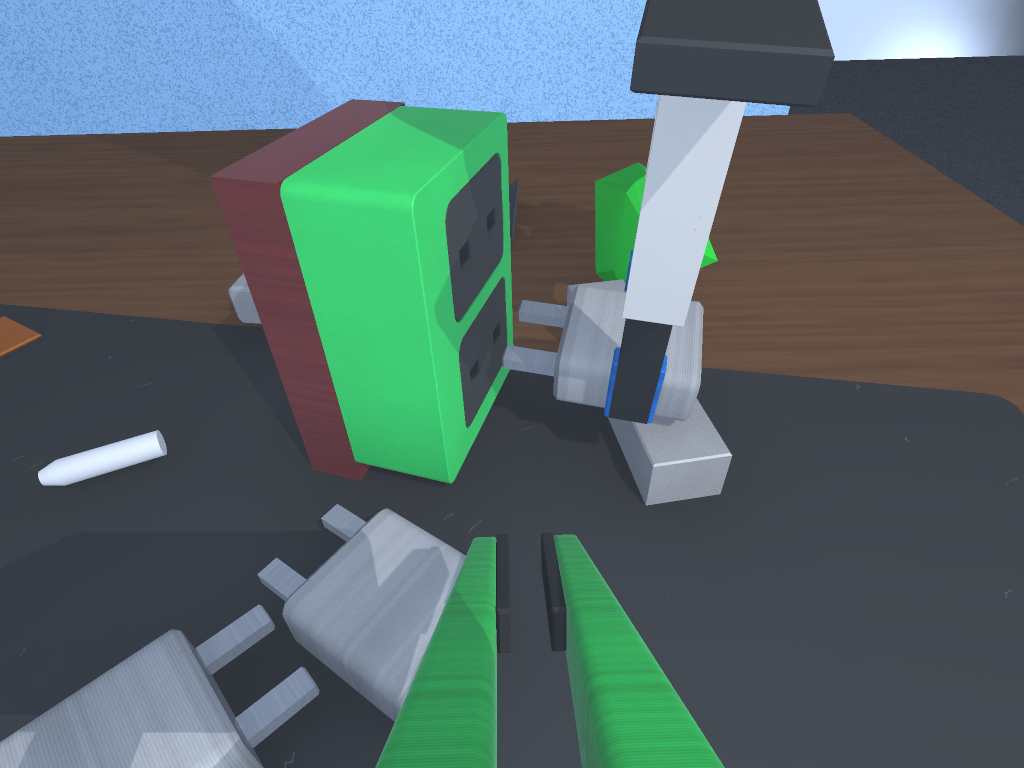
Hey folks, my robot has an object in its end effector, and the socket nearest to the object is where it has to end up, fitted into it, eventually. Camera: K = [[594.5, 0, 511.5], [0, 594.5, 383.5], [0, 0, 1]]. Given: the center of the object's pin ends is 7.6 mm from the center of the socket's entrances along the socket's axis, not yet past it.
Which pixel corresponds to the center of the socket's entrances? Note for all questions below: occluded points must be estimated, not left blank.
[486, 351]

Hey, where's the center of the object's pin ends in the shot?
[512, 332]

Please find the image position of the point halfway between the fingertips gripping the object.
[635, 358]

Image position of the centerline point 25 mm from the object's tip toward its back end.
[588, 344]

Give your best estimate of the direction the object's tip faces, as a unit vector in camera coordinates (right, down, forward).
[-0.97, -0.16, 0.16]

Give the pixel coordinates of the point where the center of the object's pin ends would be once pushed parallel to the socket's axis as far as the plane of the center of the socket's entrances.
[490, 328]

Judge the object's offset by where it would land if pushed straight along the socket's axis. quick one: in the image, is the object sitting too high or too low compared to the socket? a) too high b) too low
a

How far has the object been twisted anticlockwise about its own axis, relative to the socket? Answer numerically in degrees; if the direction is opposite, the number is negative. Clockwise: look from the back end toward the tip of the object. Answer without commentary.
9

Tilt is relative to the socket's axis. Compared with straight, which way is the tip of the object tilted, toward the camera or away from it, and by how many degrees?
Toward the camera, 5°

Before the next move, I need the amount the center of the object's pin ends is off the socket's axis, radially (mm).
7.4 mm
